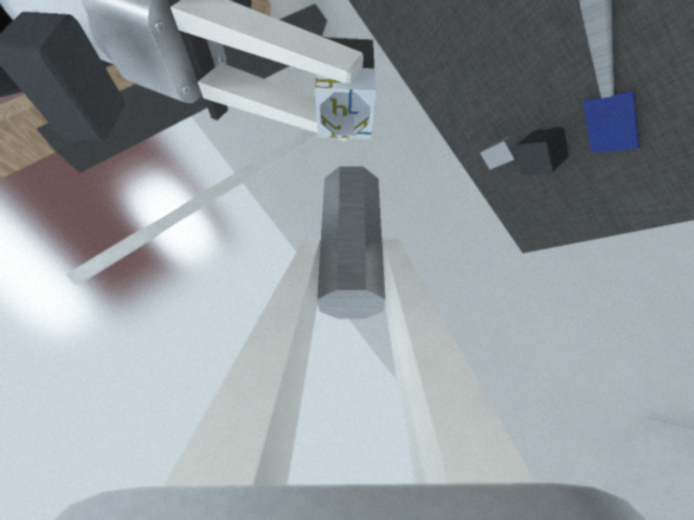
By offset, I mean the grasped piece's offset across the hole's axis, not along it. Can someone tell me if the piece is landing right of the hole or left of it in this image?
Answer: It's landing right of it.

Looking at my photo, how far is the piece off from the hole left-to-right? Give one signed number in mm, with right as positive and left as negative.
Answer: +3.4 mm

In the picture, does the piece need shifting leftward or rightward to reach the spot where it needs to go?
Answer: It needs shifting leftward.

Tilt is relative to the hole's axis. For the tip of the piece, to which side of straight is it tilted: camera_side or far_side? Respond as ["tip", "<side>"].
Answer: ["tip", "far_side"]

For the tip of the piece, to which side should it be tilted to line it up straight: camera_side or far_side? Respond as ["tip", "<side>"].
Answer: ["tip", "camera_side"]

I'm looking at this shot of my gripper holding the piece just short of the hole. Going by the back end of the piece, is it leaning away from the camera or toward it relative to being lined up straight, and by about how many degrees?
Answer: Toward the camera, 3°

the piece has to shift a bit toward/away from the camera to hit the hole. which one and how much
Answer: away, 1.2 mm
